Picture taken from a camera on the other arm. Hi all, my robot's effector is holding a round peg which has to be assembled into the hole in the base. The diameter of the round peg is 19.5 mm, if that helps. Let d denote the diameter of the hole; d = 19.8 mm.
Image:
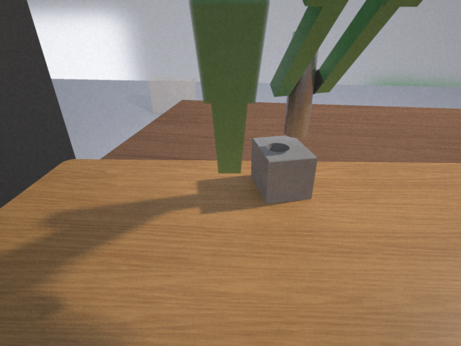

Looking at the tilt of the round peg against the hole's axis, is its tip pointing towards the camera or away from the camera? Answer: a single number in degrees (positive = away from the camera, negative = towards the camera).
0

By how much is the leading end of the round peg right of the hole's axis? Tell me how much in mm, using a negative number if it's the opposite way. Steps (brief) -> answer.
Tip at [295, 133], hole at [277, 147]
Gap along the axis ≈ 12.8 mm
Pushed straight in, it lands at [294, 147]
Its miss has a component of 16.2 px right
Scale that way ≈ 1.19 px/mm
Offset = 16.2 / 1.19 = 13.6 mm
Answer: 13.6

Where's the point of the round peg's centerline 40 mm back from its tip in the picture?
[301, 83]

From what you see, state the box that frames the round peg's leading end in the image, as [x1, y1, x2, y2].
[283, 129, 307, 137]

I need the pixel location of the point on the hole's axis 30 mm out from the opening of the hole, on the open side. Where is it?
[280, 112]

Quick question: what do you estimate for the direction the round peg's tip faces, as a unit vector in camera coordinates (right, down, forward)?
[0.01, 0.88, 0.47]

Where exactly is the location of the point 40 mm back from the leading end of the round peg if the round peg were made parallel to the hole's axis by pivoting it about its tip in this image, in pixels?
[301, 83]
